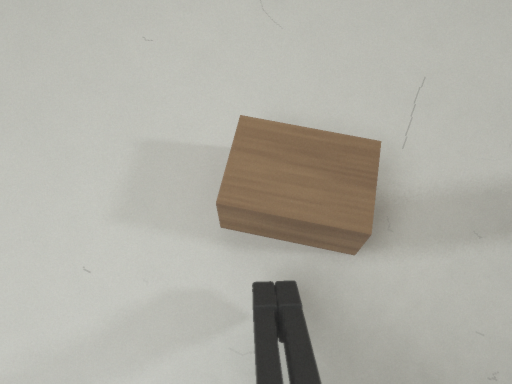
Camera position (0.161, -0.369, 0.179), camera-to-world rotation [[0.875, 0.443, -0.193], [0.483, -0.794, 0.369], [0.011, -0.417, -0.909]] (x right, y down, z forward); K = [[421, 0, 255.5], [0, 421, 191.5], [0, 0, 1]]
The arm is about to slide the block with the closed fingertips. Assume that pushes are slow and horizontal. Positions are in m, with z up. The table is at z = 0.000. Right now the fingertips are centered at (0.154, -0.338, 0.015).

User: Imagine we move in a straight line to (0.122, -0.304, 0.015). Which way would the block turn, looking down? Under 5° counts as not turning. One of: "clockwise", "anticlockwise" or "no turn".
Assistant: clockwise

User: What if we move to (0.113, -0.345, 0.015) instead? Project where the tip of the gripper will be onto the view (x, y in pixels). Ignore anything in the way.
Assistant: (176, 263)

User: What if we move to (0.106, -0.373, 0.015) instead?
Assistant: (118, 318)

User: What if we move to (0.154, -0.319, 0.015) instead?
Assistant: (297, 255)
